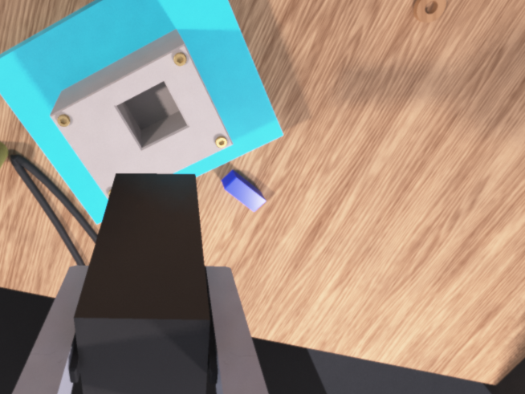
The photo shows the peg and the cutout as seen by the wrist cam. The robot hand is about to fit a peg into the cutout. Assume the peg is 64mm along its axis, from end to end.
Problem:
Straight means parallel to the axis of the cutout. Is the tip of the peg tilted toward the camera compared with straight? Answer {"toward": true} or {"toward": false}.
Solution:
{"toward": false}
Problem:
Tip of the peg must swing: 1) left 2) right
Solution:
1
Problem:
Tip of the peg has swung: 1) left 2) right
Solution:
2
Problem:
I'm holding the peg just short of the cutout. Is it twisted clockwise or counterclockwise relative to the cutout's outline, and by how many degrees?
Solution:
Clockwise, 27 degrees.
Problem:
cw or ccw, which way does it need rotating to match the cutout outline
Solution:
ccw
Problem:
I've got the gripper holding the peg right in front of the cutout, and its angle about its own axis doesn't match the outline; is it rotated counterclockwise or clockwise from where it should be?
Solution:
It's rotated 27° clockwise from where it should be.
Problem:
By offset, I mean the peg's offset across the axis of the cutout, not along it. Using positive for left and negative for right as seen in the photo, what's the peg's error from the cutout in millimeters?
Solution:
+3 mm
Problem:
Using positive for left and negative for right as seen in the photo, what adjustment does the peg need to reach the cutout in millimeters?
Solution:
-3 mm
